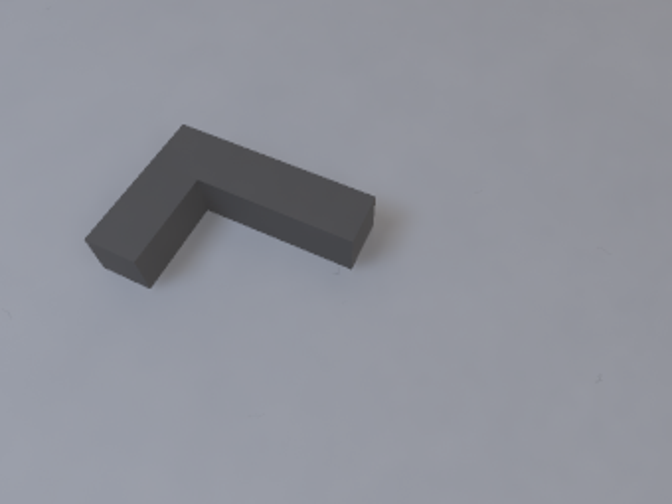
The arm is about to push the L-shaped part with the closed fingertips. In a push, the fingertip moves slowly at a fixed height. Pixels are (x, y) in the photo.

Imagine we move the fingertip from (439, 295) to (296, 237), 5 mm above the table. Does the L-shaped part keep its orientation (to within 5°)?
Yes
